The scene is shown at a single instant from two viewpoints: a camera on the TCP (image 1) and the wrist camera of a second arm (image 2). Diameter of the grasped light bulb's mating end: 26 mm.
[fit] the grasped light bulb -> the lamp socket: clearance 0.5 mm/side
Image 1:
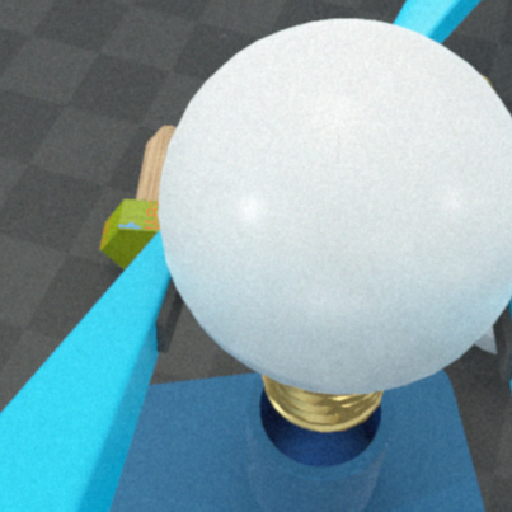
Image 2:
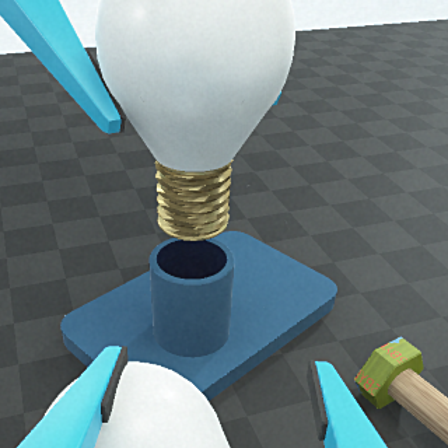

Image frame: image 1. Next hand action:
It's lined up and straight, so guide it straight in.
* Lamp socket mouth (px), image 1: (320, 407)
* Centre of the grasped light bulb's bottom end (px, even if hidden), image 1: (323, 375)
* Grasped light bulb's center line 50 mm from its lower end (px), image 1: (340, 239)
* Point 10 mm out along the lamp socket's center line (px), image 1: (323, 387)
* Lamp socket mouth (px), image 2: (191, 258)
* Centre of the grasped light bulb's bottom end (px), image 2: (193, 223)
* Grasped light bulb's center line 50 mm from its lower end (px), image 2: (194, 75)
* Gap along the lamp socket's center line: 15 mm
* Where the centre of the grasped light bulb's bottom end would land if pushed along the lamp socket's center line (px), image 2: (192, 258)
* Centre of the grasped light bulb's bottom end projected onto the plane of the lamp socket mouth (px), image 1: (319, 405)
